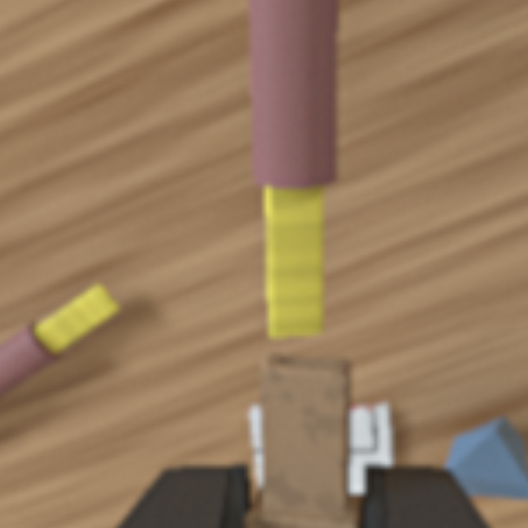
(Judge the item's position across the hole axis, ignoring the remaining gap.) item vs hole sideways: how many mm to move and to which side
1 mm, right
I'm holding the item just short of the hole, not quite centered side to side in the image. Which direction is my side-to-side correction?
Rightward.
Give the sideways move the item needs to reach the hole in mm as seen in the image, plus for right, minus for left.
+1 mm
